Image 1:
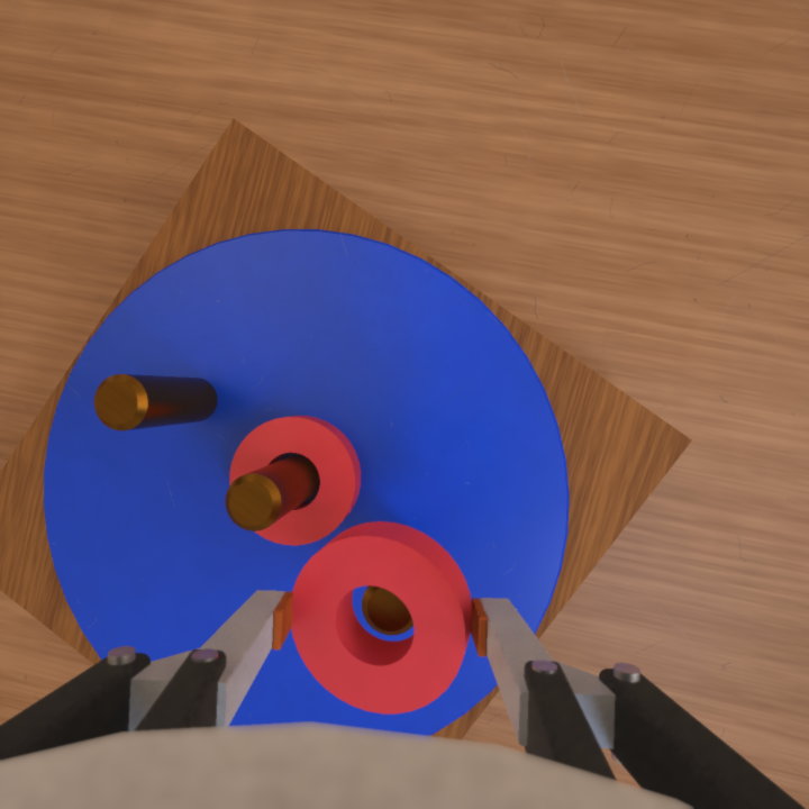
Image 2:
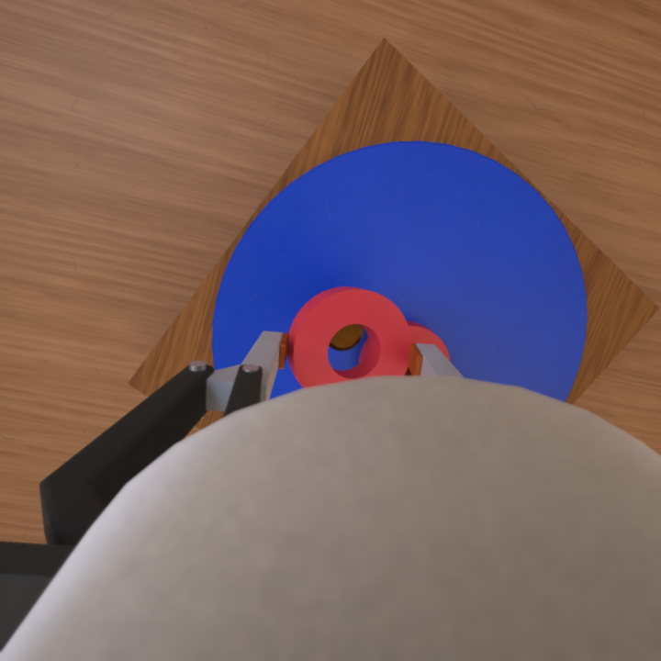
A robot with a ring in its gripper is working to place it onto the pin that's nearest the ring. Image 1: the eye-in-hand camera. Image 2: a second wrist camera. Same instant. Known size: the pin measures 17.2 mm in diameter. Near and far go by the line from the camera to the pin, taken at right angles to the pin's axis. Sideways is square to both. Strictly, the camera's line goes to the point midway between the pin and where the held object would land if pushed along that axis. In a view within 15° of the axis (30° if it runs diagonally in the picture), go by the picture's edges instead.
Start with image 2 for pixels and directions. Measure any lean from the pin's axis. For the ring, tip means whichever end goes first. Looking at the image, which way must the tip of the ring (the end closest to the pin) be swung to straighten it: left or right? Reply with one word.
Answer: right

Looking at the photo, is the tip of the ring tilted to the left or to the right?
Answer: To the left.

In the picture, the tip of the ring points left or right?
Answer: left

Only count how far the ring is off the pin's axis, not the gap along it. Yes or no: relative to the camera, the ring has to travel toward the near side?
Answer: Yes

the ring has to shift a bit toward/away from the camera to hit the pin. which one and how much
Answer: toward, 3.0 mm

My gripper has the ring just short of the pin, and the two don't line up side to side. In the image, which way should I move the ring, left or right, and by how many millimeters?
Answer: Right, 2.0 mm
